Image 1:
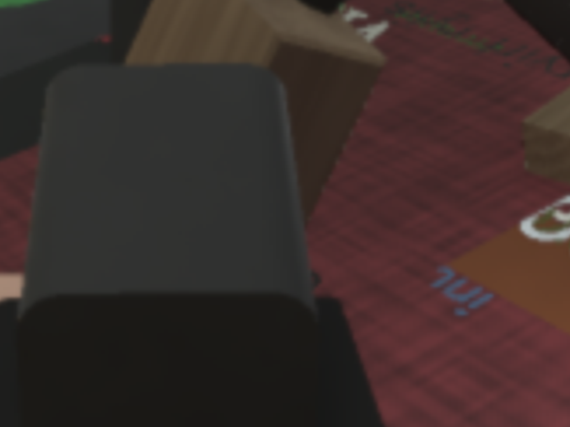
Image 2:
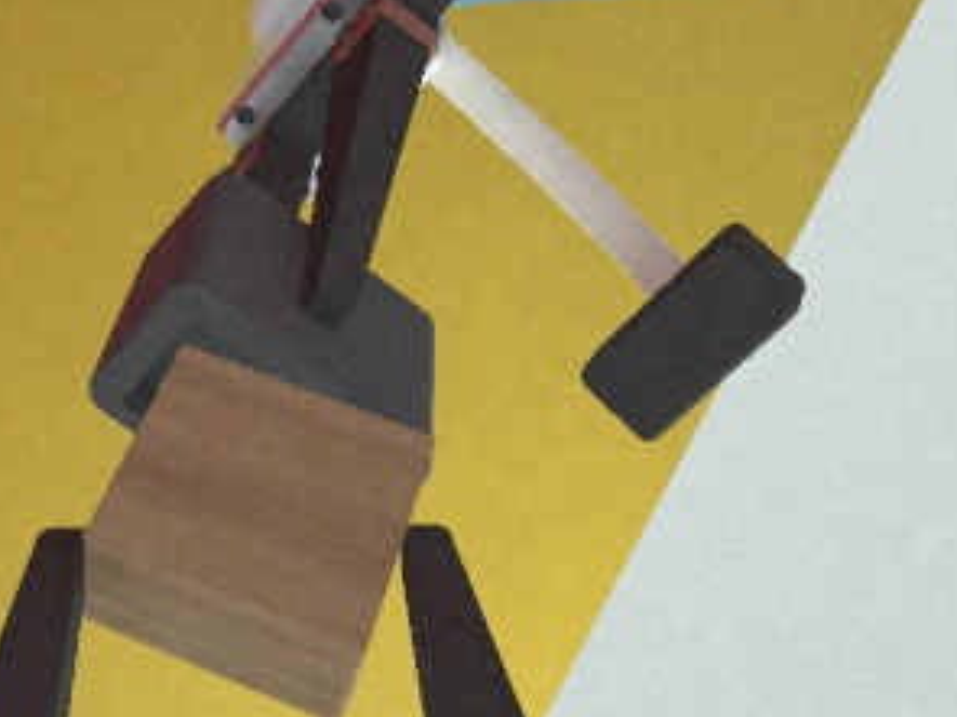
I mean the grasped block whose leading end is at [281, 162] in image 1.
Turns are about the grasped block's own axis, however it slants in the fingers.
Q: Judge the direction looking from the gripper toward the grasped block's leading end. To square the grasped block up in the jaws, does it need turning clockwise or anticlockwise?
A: anticlockwise
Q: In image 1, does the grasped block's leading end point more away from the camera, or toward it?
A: toward
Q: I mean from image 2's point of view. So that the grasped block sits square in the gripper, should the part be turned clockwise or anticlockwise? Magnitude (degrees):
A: anticlockwise, 7°
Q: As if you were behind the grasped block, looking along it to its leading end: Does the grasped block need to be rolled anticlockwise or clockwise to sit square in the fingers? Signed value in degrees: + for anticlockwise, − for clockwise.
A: 7
